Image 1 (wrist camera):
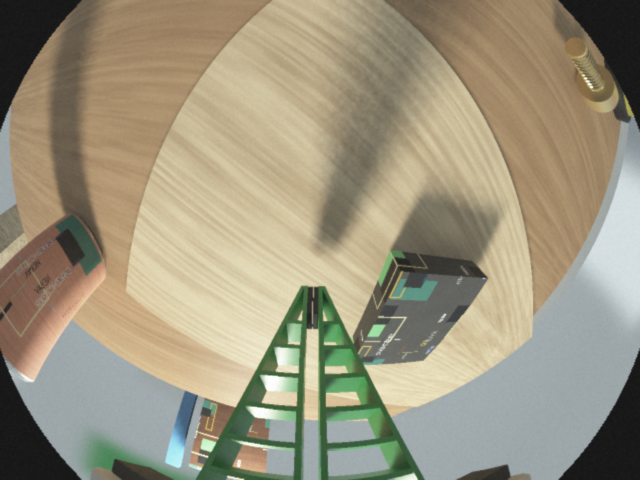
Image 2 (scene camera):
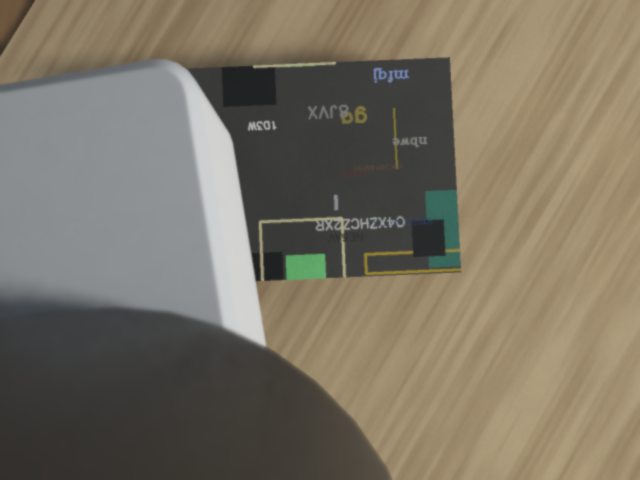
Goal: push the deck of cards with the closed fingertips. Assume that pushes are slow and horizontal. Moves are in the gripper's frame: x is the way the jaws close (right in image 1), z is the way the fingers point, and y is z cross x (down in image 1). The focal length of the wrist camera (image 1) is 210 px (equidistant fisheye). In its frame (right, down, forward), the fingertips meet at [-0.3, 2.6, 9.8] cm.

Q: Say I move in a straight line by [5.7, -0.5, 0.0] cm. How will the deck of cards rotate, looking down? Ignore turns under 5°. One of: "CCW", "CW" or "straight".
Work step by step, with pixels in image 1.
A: The push goes from [313, 294] to [423, 285].
In image 1, it goes mostly right.
The center of mass is at [412, 320]. Projected to the push's height, it's at [414, 324].
The push's line passes above the center of mass.
Pushing right, above the center of mass, turns it clockwise.
Answer: CW

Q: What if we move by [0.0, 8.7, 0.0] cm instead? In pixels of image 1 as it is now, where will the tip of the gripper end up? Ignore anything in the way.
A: [311, 370]

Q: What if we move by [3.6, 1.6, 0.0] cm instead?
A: [379, 314]

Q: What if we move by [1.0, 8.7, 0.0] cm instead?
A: [325, 370]
